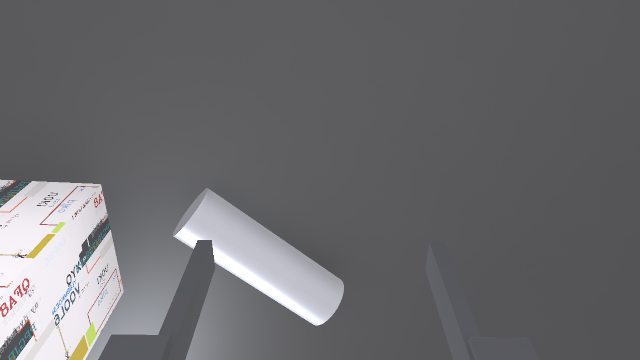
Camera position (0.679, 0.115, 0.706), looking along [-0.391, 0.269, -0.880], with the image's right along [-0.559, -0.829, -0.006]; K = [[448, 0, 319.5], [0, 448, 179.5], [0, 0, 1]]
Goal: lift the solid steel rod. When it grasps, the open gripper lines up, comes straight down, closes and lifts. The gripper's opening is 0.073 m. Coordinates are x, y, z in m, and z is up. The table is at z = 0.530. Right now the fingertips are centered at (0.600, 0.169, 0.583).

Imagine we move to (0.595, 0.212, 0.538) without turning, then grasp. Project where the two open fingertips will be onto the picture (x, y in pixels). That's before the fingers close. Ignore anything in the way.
(170, 241) and (328, 242)

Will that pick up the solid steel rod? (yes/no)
yes
